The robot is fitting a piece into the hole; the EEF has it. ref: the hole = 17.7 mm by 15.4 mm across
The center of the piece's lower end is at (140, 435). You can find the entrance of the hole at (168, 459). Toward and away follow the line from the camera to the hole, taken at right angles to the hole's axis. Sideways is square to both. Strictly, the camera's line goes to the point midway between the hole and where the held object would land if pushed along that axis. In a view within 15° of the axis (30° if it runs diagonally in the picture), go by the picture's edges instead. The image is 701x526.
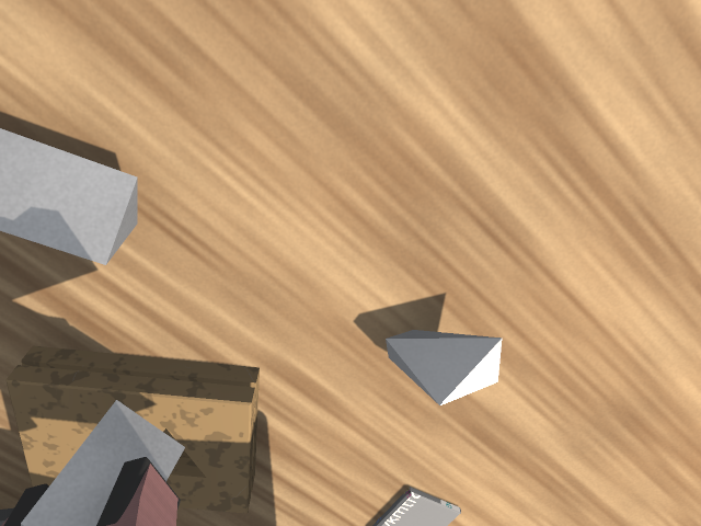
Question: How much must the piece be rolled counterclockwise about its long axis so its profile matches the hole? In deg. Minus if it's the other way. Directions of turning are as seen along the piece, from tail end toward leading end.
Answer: -27.0
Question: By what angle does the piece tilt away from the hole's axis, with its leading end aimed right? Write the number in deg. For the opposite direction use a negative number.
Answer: 9.0
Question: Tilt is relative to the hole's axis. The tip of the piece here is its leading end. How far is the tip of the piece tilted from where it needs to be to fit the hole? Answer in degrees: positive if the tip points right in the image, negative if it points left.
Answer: +9.0°
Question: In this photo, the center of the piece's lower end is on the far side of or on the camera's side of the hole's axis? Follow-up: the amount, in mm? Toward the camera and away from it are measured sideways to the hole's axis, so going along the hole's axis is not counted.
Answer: 16.0 mm to the camera's side
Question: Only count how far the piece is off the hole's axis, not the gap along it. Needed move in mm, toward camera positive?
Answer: -16.0 mm
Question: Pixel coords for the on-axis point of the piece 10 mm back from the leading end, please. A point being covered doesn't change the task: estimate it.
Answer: (114, 474)
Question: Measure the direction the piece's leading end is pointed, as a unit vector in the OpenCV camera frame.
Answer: [0.18, -0.47, 0.86]
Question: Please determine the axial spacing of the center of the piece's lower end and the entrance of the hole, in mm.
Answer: 9.2
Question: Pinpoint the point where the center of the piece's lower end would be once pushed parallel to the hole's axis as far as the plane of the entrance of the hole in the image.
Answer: (154, 403)
